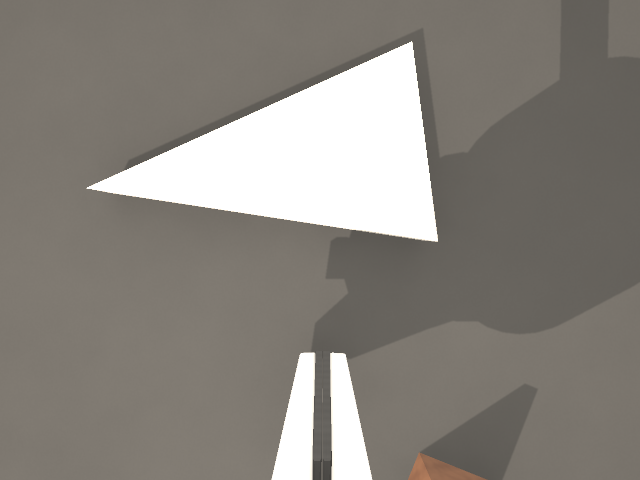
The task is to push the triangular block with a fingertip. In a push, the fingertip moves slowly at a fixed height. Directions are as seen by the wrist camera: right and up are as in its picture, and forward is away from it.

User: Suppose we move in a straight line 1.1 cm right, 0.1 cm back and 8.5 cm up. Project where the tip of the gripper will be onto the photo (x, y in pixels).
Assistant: (354, 125)

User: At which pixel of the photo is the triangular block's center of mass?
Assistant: (312, 161)

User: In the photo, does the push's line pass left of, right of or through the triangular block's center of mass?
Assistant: Right of it

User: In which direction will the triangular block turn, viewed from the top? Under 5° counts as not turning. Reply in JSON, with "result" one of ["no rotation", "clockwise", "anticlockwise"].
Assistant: {"result": "anticlockwise"}

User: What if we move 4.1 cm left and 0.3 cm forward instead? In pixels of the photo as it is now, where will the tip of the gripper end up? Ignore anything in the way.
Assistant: (211, 360)
